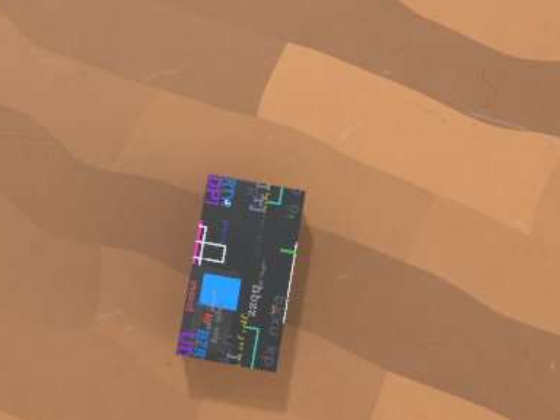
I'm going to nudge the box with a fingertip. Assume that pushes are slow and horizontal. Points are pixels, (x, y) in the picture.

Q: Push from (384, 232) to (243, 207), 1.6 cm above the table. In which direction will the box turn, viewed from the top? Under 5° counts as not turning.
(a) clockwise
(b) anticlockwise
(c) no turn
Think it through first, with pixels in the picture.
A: In the picture, it goes mostly left.
The center of mass is at (240, 270).
The push's line passes above the center of mass.
Pushing left, above the center of mass, turns it counterclockwise.
Answer: b
